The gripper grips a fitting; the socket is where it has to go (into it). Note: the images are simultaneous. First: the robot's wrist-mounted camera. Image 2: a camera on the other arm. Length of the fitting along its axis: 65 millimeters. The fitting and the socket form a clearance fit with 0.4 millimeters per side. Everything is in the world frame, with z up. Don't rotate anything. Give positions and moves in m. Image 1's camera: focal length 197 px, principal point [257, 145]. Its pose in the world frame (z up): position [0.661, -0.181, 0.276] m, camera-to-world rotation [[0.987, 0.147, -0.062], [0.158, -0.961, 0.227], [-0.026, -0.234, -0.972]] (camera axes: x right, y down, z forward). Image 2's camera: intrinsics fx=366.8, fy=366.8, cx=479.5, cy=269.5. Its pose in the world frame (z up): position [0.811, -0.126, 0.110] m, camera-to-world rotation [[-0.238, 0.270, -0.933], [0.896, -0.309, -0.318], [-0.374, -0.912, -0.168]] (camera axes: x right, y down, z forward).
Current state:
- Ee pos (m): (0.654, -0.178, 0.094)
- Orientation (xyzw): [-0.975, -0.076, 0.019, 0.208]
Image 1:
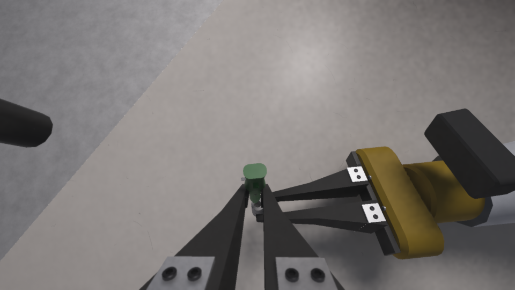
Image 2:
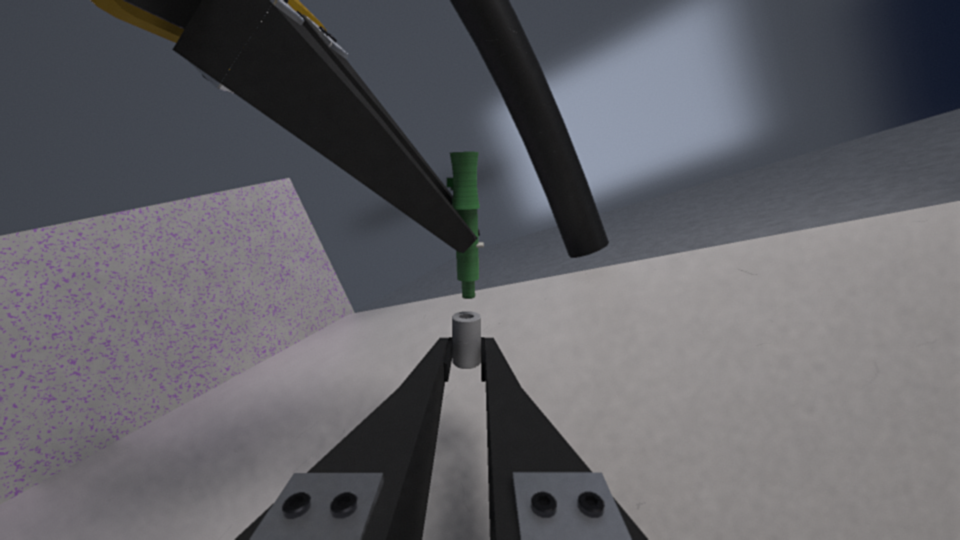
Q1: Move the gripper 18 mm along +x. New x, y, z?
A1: (0.672, -0.178, 0.094)
